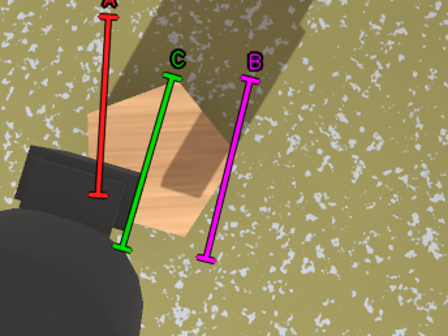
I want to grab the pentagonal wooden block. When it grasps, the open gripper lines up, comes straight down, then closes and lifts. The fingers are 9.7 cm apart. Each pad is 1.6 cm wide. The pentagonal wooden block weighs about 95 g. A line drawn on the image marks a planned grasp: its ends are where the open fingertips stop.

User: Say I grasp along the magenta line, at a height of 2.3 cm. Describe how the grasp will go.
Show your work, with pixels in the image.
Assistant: Open fingertips: (205, 259) and (250, 79)
Way in: clear.
The fingers overlap it by 1.6 cm from their tips.
They meet a corner or a slope.
That's too steep for friction to hold.
Answer: It slips out as the fingers close.
